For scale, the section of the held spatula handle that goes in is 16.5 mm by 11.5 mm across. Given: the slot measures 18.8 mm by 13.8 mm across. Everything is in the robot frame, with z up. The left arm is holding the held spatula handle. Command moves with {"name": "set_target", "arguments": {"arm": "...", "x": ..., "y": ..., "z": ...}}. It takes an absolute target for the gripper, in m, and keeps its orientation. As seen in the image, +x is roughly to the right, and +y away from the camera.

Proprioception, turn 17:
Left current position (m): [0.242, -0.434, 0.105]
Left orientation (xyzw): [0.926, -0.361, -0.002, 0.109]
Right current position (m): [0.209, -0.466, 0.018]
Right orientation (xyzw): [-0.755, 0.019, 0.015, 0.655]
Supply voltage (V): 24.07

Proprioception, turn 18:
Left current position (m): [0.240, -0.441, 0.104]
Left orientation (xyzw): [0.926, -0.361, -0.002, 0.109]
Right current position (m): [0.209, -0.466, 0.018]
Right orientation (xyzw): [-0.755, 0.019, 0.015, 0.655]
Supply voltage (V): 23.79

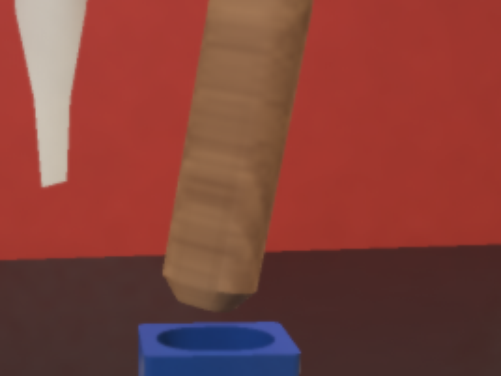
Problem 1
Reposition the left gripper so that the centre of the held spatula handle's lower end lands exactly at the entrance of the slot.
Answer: {"name": "set_target", "arguments": {"arm": "left", "x": 0.240, "y": -0.453, "z": 0.101}}
